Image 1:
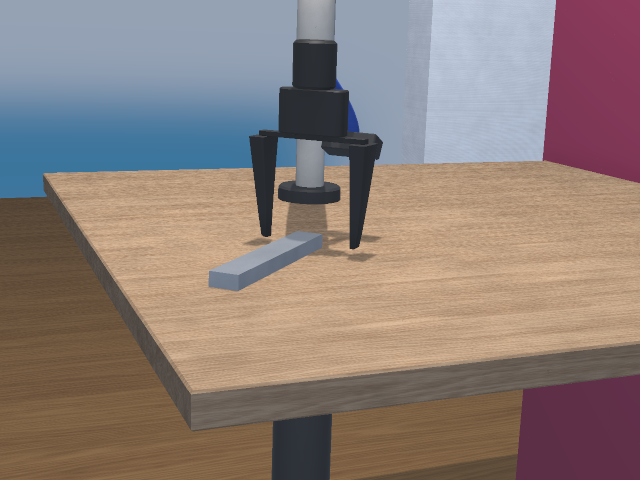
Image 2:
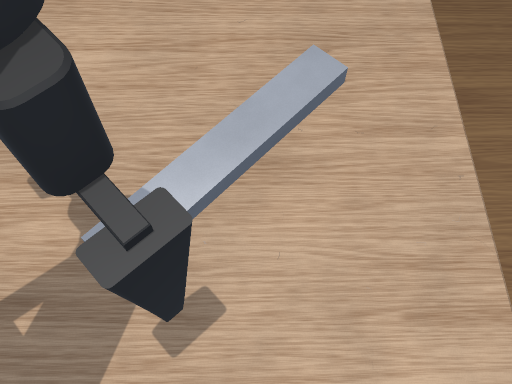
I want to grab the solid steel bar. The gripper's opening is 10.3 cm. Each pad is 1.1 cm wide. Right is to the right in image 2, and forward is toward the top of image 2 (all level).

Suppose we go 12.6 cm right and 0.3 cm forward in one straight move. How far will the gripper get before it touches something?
About 5.7 cm
